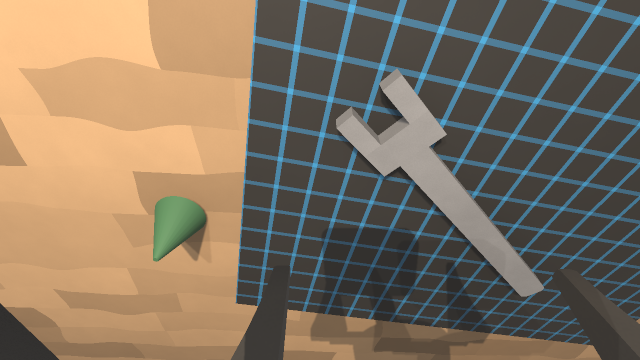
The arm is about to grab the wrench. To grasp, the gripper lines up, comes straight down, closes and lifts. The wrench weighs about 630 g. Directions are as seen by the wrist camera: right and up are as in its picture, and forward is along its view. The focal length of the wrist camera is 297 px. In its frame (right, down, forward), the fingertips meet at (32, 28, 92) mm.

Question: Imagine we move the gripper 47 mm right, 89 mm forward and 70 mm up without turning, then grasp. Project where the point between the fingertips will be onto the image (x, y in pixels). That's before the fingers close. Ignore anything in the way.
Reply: (448, 111)

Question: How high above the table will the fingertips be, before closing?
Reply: 7 mm

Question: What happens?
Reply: It swings in the fingers, since they grip too far from its center of mass.
